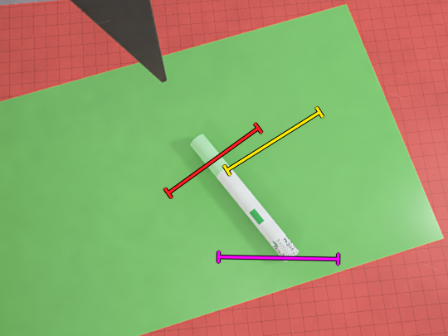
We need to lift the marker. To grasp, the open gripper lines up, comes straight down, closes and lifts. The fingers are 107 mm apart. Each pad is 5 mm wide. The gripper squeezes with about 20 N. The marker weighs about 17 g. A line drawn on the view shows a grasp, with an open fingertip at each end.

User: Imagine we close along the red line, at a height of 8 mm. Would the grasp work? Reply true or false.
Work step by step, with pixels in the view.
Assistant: Open fingertips: [168, 193] and [258, 128]
Way in: clear.
The fingers overlap it by 8 mm from their tips.
Width at the pads: 15 mm
Once gripped, the pads press on it about 5° from head-on.
Weight: about 17 g
Center of mass: [242, 196], 44 mm horizontally from the middle of where it's gripped
The pads can hold that.
Answer: true
